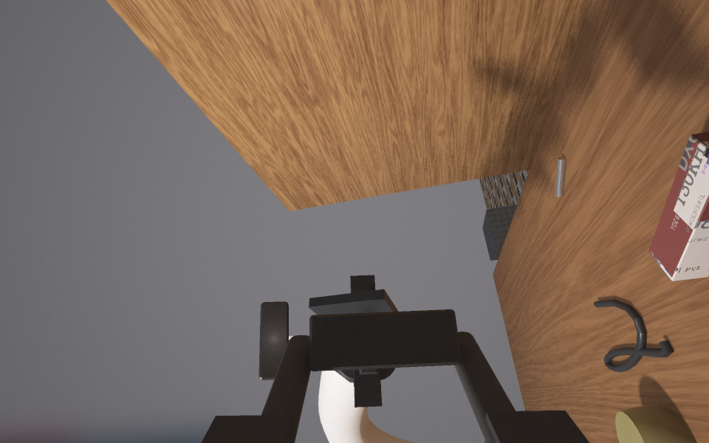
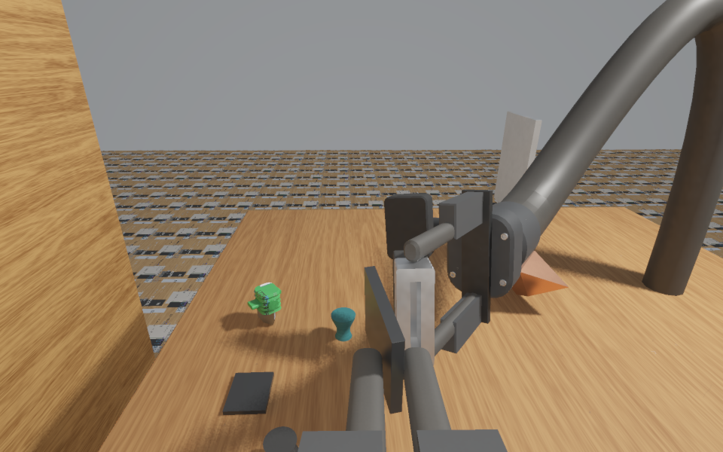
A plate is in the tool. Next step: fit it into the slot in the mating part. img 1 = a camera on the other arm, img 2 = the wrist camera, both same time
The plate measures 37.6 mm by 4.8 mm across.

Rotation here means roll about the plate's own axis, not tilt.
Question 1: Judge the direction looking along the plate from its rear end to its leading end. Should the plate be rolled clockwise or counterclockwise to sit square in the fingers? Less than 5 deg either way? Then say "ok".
ok
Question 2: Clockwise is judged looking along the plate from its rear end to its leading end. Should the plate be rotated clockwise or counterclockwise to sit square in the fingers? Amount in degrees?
1 deg counterclockwise
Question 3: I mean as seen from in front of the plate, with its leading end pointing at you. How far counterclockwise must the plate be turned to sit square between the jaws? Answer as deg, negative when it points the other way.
-1
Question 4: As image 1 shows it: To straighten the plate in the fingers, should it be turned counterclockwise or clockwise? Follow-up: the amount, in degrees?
1 deg clockwise
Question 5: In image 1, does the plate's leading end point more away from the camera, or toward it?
Toward
